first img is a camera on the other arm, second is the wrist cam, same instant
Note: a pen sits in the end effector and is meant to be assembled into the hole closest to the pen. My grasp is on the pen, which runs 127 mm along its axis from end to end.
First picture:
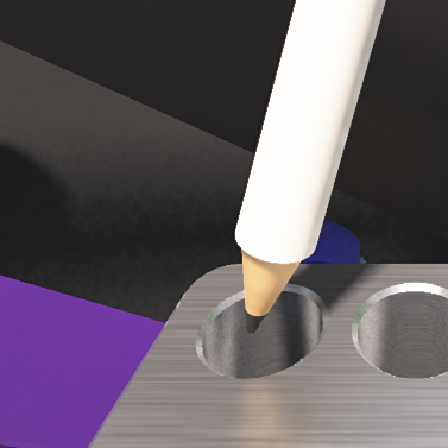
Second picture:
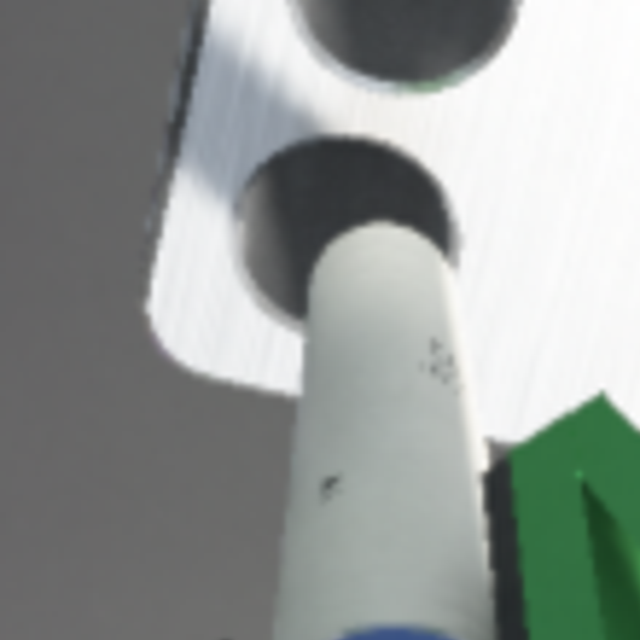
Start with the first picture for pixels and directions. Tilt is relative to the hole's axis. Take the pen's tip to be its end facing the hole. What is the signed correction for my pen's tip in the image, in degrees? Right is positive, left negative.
16°
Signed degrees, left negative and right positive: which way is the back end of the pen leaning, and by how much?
+16°
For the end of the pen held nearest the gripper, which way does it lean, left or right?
right
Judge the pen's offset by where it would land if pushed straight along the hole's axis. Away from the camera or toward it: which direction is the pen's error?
Toward the camera.
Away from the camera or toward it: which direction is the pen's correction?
Away from the camera.
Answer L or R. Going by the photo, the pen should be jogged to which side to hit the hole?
R
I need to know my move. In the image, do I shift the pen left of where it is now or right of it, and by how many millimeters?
Right of it, 1.7 mm
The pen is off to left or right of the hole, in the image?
Left
